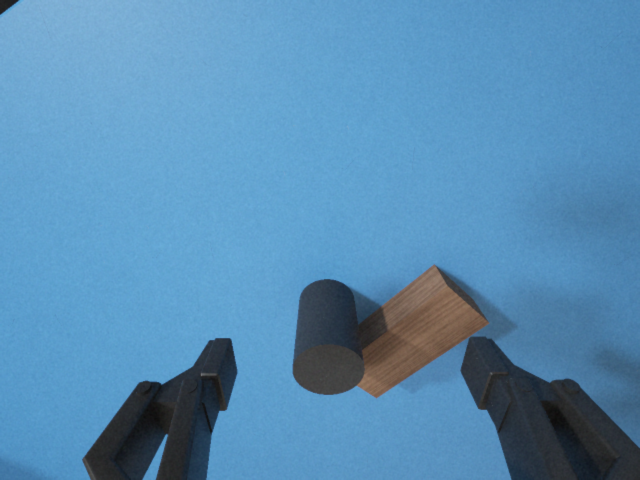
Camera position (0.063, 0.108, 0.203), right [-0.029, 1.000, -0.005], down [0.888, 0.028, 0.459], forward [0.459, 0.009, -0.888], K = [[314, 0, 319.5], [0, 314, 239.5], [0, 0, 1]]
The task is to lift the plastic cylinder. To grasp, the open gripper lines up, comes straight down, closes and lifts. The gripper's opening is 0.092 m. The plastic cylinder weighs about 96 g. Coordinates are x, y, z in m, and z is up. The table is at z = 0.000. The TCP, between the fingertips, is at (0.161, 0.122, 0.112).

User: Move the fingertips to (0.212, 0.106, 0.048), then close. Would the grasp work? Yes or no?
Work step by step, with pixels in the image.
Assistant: Open fingertips: (242, 333) and (382, 332)
Their height above the table: 0.048 m
Way in: clear.
The fingers overlap it by 0.019 m from their tips.
Width at the pads: 0.043 m
Once gripped, the pads press on it about 10° from head-on.
Weight: about 96 g
Center of mass: (327, 331), 0.013 m horizontally from the middle of where it's gripped
The pads can hold that.
Answer: Yes
